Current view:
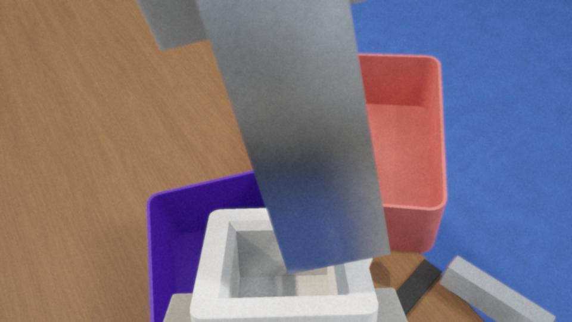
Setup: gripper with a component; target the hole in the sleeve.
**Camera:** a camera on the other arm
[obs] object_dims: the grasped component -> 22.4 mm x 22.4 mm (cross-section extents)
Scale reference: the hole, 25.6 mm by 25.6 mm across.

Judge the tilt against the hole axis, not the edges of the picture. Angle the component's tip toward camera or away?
toward
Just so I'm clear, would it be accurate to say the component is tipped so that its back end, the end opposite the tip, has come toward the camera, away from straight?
Yes
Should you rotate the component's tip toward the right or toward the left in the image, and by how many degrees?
Toward the left, 12°
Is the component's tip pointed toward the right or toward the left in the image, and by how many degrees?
Toward the right, 12°
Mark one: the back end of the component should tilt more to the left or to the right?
right
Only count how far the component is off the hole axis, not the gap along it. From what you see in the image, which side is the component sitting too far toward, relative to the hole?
The right
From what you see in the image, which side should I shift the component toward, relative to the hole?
The left
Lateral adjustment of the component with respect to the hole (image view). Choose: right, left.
Left
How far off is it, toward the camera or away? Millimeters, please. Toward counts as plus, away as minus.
+3.3 mm
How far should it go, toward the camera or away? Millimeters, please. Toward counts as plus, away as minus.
-3.3 mm
